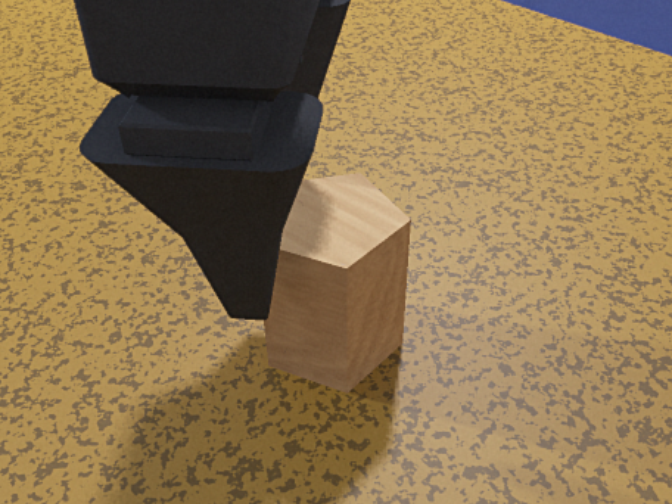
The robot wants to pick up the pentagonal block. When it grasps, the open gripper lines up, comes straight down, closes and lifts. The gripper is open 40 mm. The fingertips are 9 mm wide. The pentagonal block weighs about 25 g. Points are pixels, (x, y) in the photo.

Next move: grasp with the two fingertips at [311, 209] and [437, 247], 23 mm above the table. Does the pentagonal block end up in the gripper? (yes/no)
no
